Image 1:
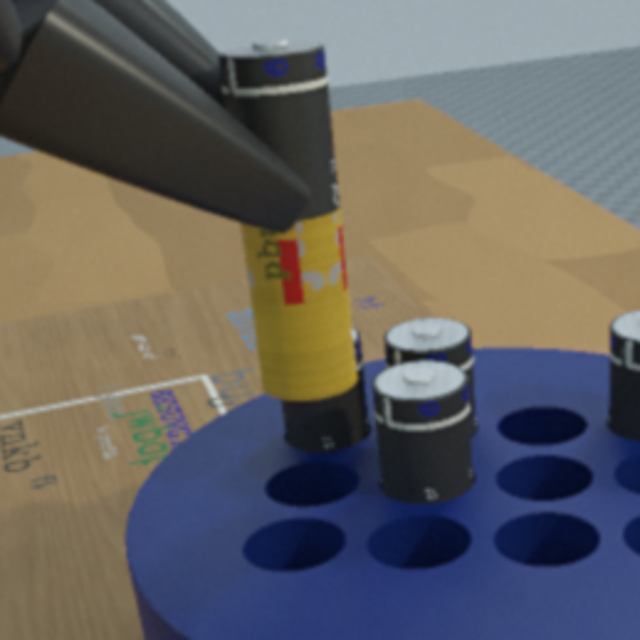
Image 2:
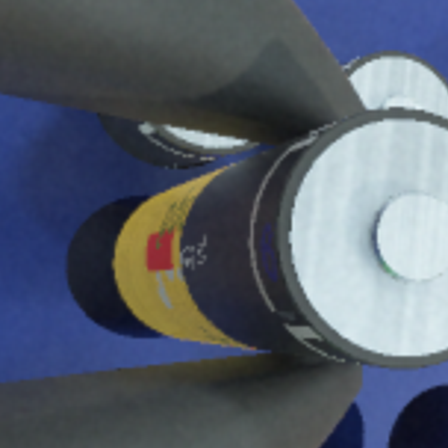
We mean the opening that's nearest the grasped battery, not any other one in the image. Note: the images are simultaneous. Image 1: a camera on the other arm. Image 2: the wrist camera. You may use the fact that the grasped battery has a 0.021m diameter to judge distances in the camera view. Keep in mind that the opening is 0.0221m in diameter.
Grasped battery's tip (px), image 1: (309, 384)
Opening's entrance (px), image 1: (312, 483)
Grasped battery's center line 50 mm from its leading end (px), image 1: (283, 153)
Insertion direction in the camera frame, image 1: [0.07, 0.87, 0.49]
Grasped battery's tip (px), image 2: (201, 263)
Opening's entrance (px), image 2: (149, 267)
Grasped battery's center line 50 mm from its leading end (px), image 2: (326, 248)
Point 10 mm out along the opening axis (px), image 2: (163, 268)
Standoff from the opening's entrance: 24.3 mm
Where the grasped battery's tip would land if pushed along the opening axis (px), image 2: (164, 259)
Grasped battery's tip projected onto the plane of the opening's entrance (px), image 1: (321, 480)
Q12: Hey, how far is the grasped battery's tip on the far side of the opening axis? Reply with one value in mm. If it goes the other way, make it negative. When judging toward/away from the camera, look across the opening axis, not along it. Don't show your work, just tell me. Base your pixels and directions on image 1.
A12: 1.0
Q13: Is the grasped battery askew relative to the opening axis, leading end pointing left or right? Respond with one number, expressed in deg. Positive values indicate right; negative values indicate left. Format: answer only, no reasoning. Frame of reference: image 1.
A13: 0
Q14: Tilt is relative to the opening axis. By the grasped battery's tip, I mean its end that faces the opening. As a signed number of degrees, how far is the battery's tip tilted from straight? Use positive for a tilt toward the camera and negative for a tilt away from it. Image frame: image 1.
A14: +3°
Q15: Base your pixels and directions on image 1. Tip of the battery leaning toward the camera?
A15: Yes
